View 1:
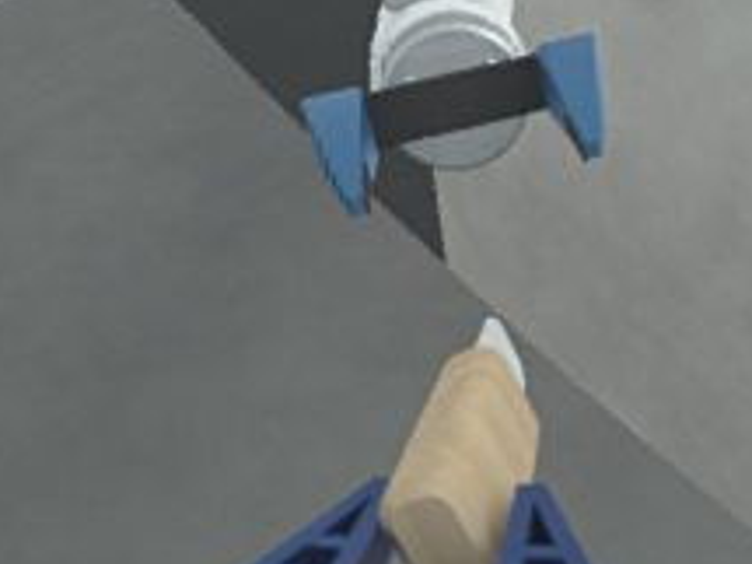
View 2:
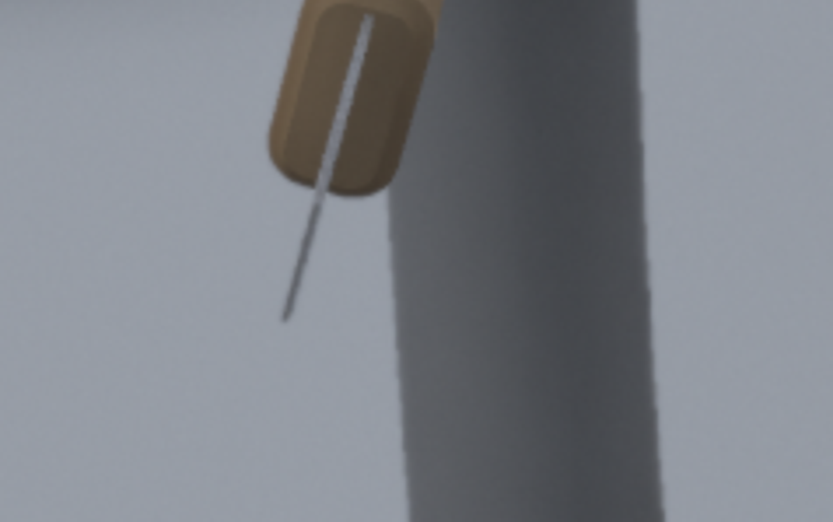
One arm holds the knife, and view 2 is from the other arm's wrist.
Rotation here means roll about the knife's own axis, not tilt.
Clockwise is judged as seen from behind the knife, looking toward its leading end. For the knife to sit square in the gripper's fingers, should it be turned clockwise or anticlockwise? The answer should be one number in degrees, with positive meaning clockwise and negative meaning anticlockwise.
25
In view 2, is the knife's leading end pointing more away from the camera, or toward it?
toward
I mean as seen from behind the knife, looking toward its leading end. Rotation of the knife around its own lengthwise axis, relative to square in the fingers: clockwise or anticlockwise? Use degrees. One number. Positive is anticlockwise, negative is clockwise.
25
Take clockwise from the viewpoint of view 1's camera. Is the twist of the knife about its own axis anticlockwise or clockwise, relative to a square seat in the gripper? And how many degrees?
anticlockwise, 25°
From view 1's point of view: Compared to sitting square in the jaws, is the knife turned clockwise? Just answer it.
no
